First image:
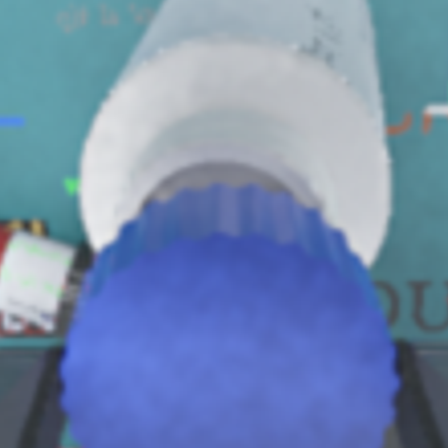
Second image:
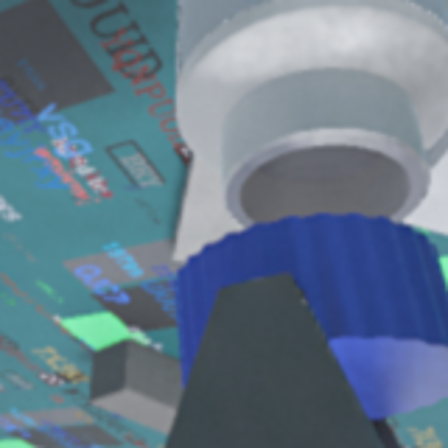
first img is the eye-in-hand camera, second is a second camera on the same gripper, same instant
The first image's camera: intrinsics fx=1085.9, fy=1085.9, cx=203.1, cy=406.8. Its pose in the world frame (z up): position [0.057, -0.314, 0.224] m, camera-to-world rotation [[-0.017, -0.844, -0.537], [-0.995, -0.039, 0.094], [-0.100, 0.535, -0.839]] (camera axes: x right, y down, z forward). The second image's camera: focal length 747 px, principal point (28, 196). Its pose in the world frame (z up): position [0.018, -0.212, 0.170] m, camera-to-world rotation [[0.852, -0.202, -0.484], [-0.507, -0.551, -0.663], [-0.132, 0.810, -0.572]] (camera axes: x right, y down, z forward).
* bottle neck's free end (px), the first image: (222, 250)
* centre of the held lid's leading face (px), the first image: (227, 328)
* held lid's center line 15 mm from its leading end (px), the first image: (228, 390)
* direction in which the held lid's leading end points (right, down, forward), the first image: [0.01, -0.48, 0.88]
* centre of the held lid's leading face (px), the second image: (300, 277)
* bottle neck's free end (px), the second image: (322, 195)
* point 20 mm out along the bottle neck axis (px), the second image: (337, 323)
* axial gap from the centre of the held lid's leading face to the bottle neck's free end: 11.7 mm
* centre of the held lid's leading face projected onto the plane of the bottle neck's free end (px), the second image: (294, 207)
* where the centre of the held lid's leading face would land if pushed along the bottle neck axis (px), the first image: (235, 283)

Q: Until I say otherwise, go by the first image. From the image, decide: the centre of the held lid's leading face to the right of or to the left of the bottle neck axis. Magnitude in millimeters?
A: right, 2.3 mm

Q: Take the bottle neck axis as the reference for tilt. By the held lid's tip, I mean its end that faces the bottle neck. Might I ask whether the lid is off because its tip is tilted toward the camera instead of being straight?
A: No

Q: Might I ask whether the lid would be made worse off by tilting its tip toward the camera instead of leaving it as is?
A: No

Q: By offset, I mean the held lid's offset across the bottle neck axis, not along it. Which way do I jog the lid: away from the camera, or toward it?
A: toward

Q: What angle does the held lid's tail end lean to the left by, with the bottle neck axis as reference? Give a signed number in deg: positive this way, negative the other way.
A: -5

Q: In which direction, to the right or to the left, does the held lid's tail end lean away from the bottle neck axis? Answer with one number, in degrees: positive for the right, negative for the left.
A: 5
